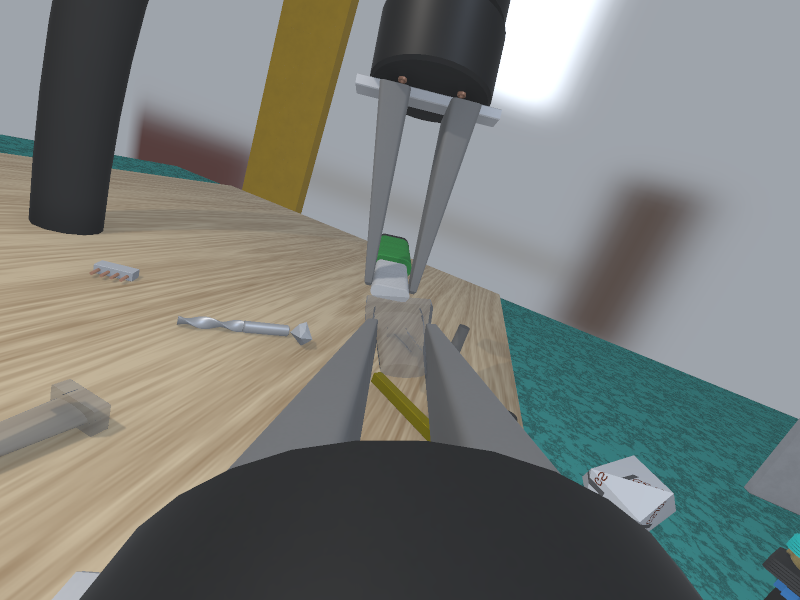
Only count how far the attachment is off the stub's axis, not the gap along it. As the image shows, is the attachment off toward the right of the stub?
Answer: Yes
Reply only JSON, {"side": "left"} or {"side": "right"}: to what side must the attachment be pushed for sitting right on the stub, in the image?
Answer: {"side": "left"}
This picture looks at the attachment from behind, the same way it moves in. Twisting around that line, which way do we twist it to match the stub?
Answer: Clockwise.
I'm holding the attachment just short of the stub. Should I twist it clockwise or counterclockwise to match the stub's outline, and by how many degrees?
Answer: Clockwise, 7 degrees.
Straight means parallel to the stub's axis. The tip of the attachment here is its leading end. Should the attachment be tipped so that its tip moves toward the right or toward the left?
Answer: Its tip should move toward the right.
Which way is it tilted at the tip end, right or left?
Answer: left
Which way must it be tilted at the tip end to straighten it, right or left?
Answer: right
